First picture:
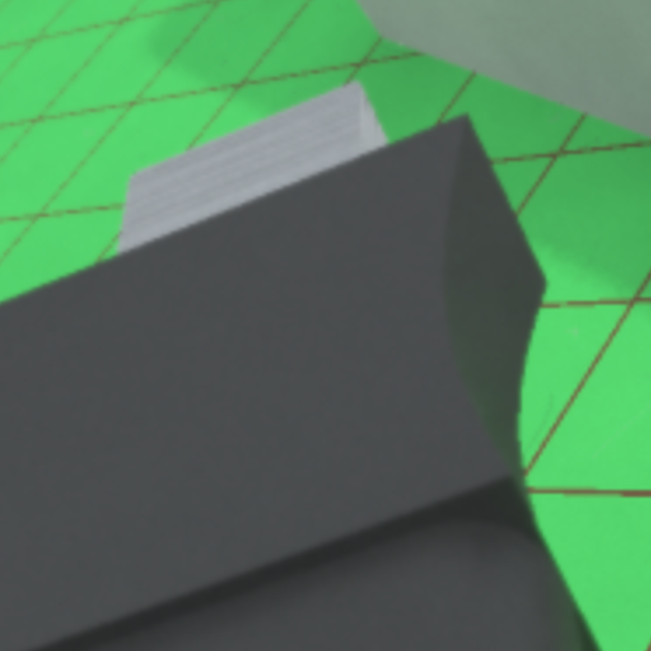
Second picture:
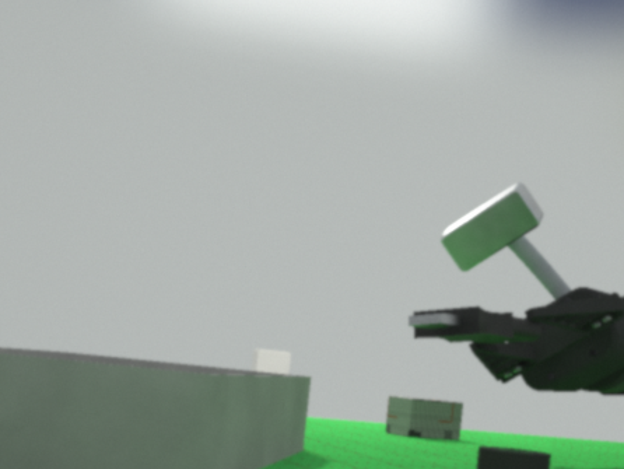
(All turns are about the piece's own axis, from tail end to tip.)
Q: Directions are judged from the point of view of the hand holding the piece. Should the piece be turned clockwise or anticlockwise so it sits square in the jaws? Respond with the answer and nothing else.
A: clockwise
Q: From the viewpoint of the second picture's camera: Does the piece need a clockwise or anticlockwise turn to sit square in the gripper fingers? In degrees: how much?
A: 24° anticlockwise
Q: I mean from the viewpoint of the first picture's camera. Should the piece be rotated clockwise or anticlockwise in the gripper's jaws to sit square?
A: clockwise
